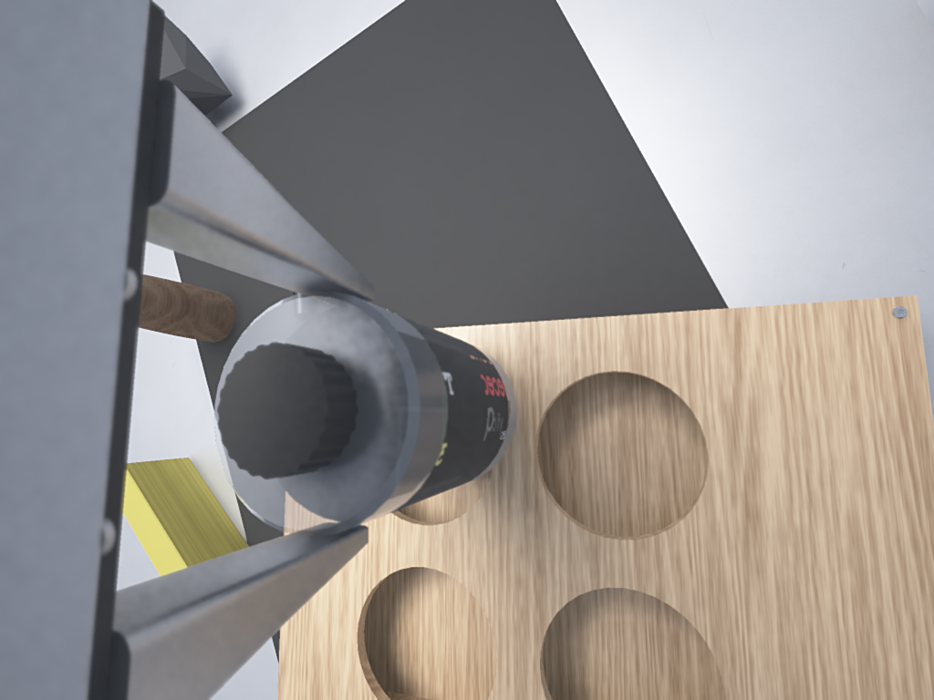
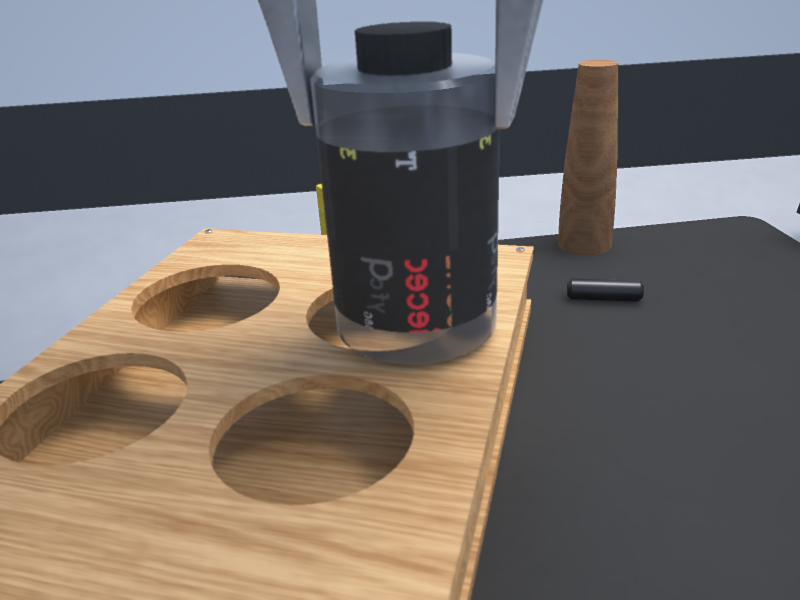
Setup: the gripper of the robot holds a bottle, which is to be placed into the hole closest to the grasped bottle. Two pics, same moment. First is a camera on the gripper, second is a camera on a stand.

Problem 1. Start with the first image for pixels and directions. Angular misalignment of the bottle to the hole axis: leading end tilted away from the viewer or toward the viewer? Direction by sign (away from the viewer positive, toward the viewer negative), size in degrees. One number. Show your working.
If it were straight, the bottle would be seen about 22° from end-on
It's seen about 22° from end-on
Its back end leans 22 - 22 = 0°
=> 0
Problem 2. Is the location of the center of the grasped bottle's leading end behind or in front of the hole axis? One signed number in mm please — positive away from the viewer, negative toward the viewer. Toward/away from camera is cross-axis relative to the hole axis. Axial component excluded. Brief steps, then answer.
The first image: leading end at [447, 411], hole at [424, 449]
The second image: leading end at [416, 324], hole at [383, 309]
Let g be the gap along the axis, d the offset away from the first image's camera, and s the offset downward in the first image
s ≈ -15.7 mm
In the first image it looks -12.3 mm out along the axis: 0.42 g + 0.91 d + 0.08 s = -12.3
In the second image it looks -6.6 mm out along the axis: 0.88 g + 0.46 d + 0.11 s = -6.6
Solving: g = 1.1 mm, d = -12.6 mm
=> -12.6
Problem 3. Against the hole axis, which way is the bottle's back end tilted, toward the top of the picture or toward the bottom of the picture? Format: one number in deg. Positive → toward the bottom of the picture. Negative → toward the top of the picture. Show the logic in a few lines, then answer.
Leading end at [447, 411]
50 mm back along its center line: [392, 410]
If it were straight, that would be at [392, 410]
The difference has a component of 0.0 px toward the top of the picture
At about 2.97 px/mm, that's 0.0 / 2.97 = 0.0 mm
Its back end leans asin(0.0 / 50) = 0° that way
=> 0
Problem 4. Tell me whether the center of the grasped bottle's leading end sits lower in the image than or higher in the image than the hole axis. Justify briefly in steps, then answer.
Leading end at [447, 411], hole at [424, 449]
Gap along the axis ≈ 1.1 mm
Pushed straight in, it lands at [448, 411]
Its miss has a component of 36.4 px toward the top of the picture
Scale that way ≈ 2.32 px/mm
Offset = 36.4 / 2.32 = 15.7 mm
=> higher
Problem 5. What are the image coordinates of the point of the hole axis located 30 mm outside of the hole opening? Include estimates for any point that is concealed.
[391, 455]
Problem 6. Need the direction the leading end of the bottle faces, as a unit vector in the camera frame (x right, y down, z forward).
[0.33, 0.12, 0.93]
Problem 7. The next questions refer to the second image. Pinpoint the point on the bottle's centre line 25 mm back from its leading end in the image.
[413, 266]
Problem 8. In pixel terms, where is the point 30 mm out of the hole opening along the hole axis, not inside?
[379, 242]
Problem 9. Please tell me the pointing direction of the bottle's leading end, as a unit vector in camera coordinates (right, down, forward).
[0.05, 0.88, 0.46]
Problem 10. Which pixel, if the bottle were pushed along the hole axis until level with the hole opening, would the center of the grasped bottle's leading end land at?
[416, 327]
